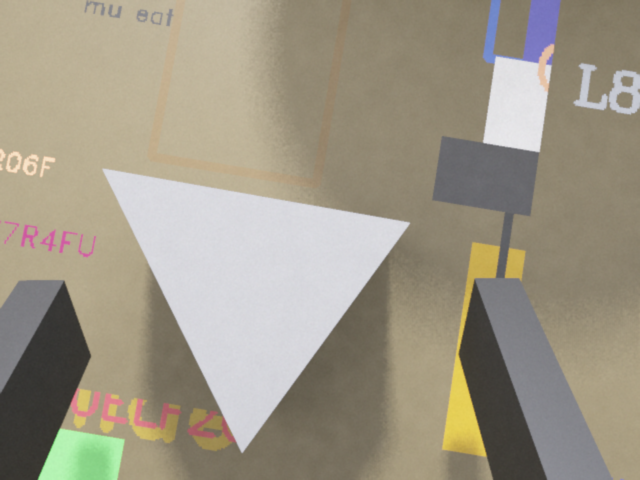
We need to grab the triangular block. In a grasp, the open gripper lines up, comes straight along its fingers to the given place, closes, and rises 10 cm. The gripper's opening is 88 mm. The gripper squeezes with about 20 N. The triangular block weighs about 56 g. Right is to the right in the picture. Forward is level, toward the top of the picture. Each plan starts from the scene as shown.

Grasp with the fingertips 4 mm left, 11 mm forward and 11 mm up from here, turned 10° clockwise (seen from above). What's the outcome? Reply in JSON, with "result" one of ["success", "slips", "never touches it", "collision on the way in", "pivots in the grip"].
{"result": "slips"}

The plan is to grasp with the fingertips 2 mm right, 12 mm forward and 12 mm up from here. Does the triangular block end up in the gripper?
No.
